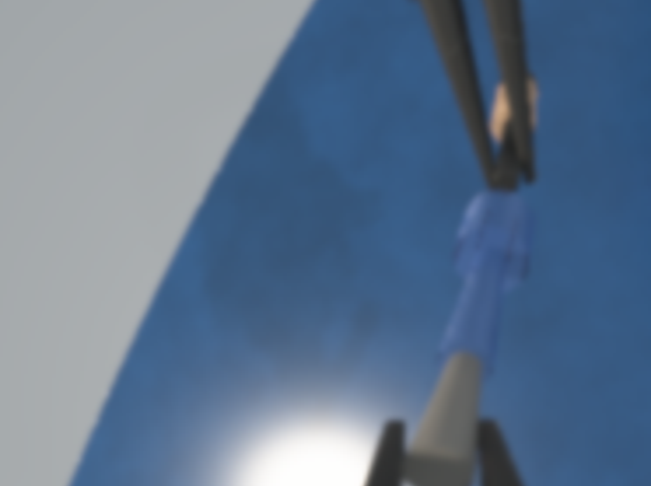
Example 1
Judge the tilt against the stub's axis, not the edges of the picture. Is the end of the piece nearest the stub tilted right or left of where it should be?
right
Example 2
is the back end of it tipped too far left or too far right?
left
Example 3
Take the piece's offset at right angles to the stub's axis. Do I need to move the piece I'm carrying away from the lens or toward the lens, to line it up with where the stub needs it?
I need to move it away from the lens.
